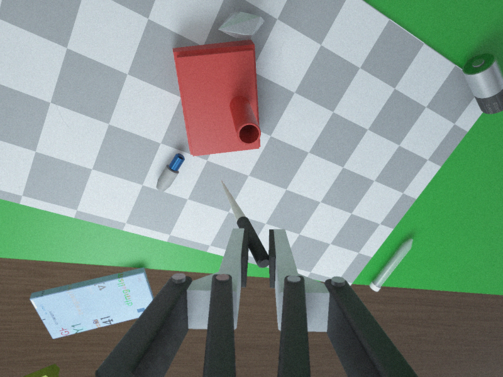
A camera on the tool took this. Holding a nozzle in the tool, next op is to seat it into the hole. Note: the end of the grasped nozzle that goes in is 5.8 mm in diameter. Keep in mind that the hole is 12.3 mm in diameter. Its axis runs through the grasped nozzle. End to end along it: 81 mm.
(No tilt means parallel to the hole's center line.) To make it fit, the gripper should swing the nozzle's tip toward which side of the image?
Right

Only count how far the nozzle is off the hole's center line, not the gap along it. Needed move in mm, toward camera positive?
26 mm

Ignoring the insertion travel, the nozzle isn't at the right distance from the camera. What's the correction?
Bring it closer to the camera.

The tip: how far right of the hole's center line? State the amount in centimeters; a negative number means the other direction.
-2.3

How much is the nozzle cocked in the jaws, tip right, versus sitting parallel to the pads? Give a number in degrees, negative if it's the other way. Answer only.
-20

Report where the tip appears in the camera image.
(221, 181)

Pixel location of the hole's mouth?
(249, 134)

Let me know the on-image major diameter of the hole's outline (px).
20 px

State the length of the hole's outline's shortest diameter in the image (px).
18 px

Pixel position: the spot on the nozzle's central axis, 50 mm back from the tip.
(245, 226)

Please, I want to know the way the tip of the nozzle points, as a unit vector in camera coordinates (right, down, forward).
[-0.31, -0.49, 0.82]

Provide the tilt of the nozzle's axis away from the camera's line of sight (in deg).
32 degrees

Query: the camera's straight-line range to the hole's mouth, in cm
23.3 cm

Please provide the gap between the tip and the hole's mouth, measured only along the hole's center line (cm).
0.5 cm

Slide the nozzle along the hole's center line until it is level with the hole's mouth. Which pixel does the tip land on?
(221, 177)
